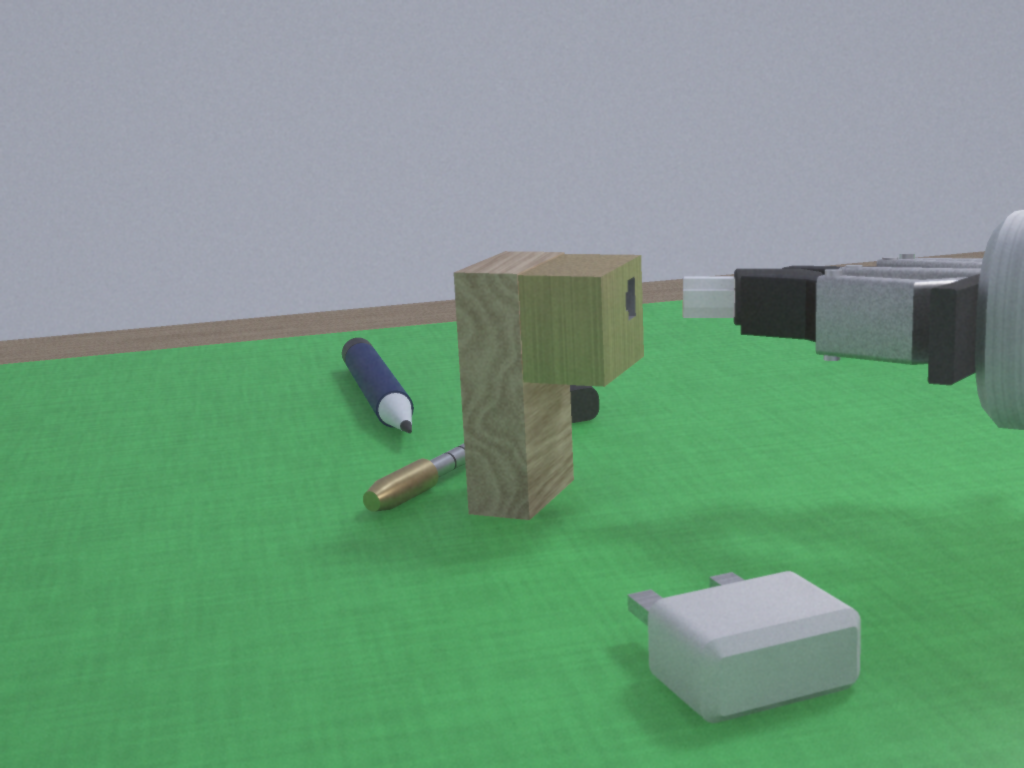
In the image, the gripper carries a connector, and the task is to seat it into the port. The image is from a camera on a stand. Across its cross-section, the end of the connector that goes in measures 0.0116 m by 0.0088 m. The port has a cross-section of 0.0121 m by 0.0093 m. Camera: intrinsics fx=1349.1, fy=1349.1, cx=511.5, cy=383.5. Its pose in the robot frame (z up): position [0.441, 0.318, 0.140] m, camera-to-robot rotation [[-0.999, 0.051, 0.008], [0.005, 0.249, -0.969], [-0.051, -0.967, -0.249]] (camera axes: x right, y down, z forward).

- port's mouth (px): (631, 298)
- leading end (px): (682, 296)
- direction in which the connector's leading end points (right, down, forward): [-0.99, -0.01, 0.13]
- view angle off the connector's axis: 89.7°
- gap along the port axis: 14.8 mm
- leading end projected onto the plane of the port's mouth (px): (635, 295)

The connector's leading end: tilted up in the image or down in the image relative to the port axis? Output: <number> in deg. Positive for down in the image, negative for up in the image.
1.4

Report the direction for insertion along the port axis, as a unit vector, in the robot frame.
[0.92, -0.39, 0.00]

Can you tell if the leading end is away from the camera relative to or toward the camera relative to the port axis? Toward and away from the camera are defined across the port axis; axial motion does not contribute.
away

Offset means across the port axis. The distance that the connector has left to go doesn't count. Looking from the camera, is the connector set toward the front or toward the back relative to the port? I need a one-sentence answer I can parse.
It is set toward the back.

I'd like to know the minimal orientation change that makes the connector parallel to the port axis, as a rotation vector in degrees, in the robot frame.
[1, 2, -15]

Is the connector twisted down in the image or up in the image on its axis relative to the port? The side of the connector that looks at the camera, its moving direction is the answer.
up

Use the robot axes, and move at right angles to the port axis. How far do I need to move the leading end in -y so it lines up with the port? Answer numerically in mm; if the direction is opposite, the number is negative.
-3.1

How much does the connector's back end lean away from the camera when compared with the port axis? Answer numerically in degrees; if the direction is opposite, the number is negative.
15.4

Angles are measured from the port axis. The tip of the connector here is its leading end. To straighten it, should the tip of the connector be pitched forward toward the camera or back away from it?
The tip should be pitched back away from the camera.
